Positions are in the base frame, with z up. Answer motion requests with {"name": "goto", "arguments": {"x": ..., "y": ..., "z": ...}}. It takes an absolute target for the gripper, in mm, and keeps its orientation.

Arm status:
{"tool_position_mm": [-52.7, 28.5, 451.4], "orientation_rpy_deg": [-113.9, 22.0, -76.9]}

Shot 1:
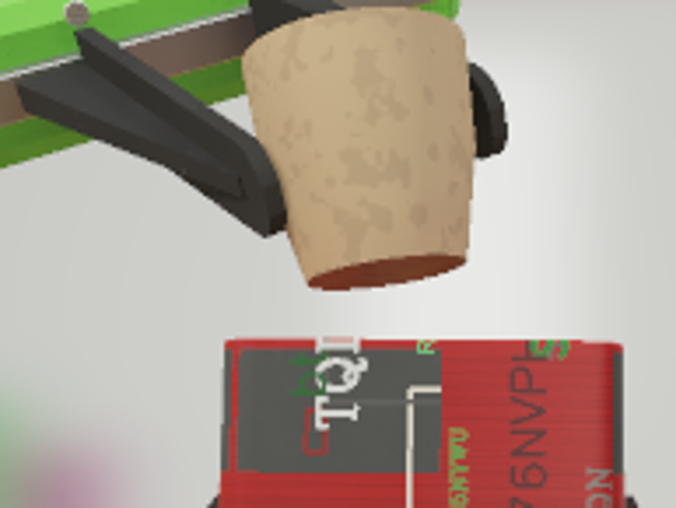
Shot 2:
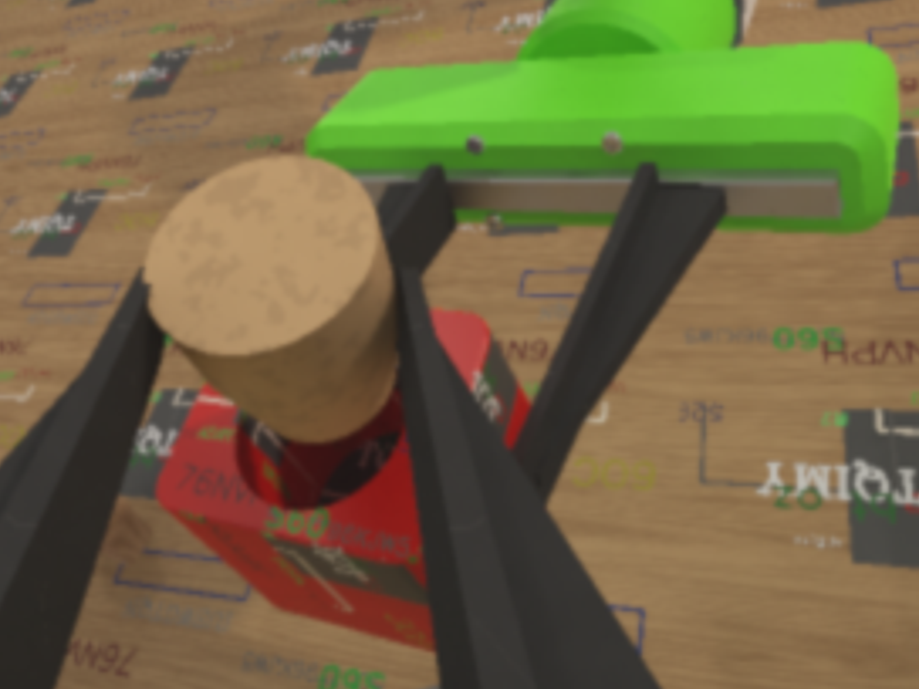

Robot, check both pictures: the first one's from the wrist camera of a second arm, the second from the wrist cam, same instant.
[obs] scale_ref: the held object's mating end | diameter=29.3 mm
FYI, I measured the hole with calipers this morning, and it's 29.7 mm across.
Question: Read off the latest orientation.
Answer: [-113.9, 22.0, -76.9]

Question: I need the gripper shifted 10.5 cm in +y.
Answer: {"name": "goto", "arguments": {"x": -52.7, "y": 133.5, "z": 451.4}}
